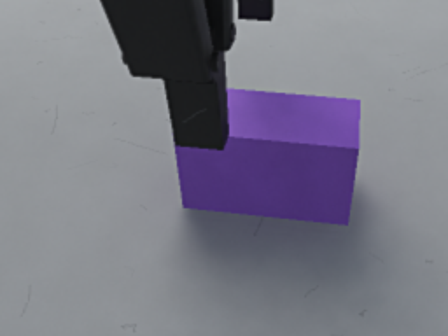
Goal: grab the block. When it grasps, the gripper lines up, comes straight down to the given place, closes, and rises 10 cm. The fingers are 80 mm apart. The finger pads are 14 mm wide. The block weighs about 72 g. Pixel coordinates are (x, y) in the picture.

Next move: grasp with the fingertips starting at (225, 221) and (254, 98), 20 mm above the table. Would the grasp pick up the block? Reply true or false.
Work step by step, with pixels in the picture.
Way in: clear.
The fingers overlap it by 17 mm from their tips.
Width at the pads: 32 mm
Once gripped, the pads press on it head-on.
Weight: about 72 g
Center of mass: (270, 154), 11 mm horizontally from the middle of where it's gripped
The pads can hold that.
Answer: true
